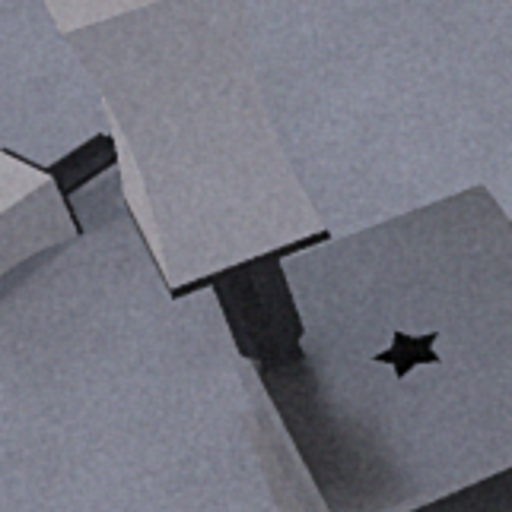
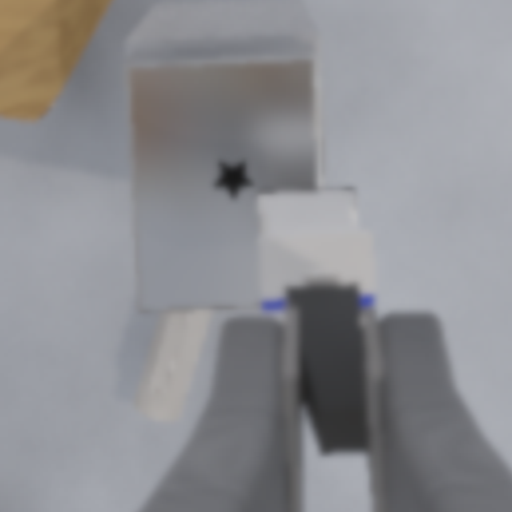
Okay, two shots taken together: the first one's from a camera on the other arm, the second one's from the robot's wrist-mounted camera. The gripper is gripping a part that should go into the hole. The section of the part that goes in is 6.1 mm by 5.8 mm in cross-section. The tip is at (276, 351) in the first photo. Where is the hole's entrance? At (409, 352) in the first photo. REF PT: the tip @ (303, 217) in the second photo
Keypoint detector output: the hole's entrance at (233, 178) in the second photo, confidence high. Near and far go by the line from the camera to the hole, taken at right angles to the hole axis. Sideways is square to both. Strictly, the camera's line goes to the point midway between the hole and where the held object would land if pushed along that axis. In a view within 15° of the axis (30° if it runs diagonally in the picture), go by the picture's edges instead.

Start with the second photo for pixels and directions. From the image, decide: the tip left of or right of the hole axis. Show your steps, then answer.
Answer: Tip at (303, 217), hole at (233, 178)
Gap along the axis ≈ 0.8 mm
Pushed straight in, it lands at (303, 216)
Its miss has a component of 70.5 px right
Scale that way ≈ 6.69 px/mm
Offset = 70.5 / 6.69 = 10.5 mm
So: right
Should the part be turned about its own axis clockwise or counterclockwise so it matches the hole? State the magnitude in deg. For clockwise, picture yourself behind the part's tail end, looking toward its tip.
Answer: 0 degrees
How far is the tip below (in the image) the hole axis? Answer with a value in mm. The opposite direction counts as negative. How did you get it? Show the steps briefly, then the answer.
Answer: Tip at (303, 217), hole at (233, 178)
Gap along the axis ≈ 0.8 mm
Pushed straight in, it lands at (303, 216)
Its miss has a component of 37.9 px down in the image
Scale that way ≈ 6.58 px/mm
Offset = 37.9 / 6.58 = 5.8 mm
So: +5.8
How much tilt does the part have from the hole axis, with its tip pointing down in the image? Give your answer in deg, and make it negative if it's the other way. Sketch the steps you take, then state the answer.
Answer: Tip at (303, 217)
50 mm back along its center line: (322, 316)
If it were straight, that would be at (321, 315)
The difference has a component of 0.5 px down in the image
At about 8.51 px/mm, that's 0.5 / 8.51 = 0.1 mm
Its tail end leans asin(0.1 / 50) = 0° that way
So: 0
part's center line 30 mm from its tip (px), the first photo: (174, 83)
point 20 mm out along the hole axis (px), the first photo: (355, 181)
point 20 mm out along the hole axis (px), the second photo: (232, 208)
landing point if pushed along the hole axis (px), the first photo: (279, 357)
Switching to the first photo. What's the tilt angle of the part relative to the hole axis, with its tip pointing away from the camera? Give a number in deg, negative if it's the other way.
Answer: 0
